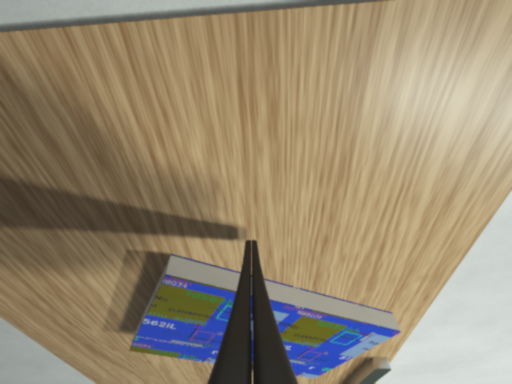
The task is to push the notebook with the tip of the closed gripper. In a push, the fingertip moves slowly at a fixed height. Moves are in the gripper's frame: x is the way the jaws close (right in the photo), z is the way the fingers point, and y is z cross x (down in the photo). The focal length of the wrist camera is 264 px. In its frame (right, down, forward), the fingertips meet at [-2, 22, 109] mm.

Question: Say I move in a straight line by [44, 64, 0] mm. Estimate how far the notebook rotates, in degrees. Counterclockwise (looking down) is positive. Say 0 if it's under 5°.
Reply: -13
